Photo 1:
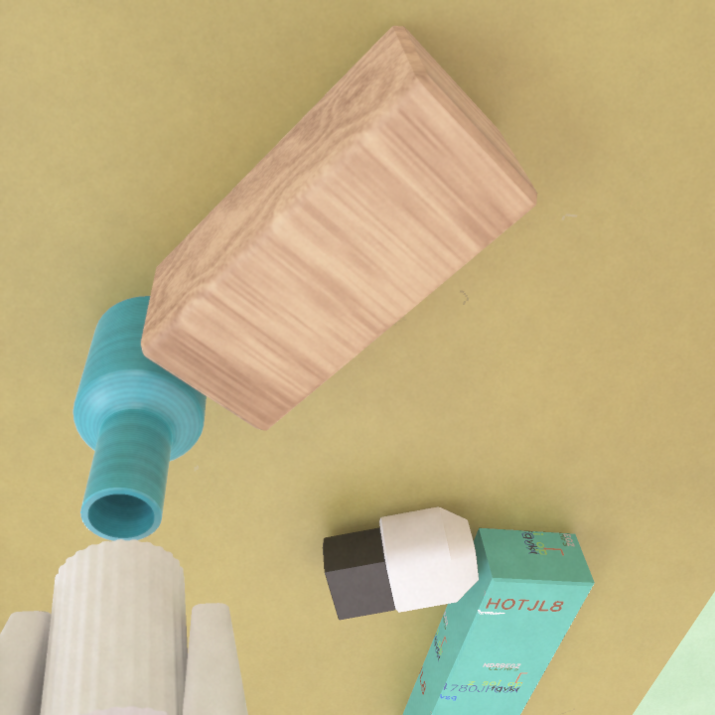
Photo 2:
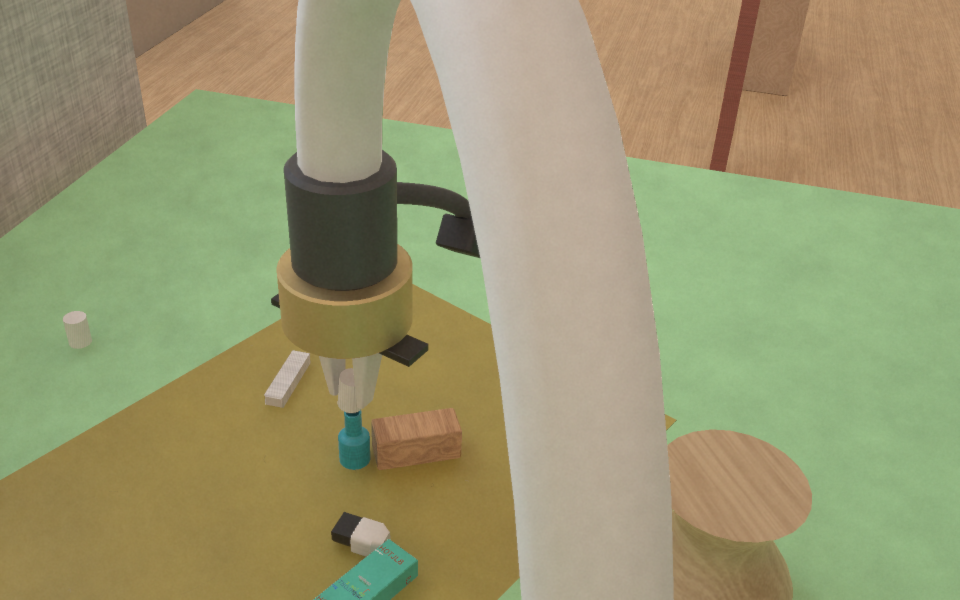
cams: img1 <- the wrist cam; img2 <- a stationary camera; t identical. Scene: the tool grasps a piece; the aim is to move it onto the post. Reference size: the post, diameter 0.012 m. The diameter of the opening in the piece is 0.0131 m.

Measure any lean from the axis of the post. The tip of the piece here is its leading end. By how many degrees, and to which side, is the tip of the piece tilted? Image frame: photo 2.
5° to the left

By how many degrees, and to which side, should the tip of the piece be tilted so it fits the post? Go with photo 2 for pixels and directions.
5° to the right

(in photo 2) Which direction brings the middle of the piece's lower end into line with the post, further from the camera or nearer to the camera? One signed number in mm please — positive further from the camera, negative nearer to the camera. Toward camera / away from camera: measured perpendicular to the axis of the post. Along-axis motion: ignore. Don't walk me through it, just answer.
2.7

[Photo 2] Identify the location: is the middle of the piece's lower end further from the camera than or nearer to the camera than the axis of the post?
nearer
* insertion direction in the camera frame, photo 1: [-0.09, -0.60, 0.80]
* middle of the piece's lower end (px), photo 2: x=350, y=403

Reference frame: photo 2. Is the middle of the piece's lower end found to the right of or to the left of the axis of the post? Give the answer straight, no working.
left

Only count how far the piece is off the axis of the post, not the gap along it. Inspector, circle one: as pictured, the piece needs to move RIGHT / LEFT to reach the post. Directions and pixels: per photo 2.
Right
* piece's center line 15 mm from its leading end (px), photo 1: x=117, y=675
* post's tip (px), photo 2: x=352, y=411
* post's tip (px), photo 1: x=121, y=516
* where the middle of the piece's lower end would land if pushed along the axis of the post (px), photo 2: x=351, y=414
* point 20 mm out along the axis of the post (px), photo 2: x=351, y=389
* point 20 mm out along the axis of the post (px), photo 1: x=100, y=630
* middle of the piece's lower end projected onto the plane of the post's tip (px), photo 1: x=129, y=528

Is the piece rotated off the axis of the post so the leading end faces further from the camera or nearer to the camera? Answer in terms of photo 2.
further

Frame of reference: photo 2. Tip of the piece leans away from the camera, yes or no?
Yes
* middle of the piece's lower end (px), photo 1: x=120, y=581

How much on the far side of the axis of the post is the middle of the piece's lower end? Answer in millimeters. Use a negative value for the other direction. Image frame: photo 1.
2.4

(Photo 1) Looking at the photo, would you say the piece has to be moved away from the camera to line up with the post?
No
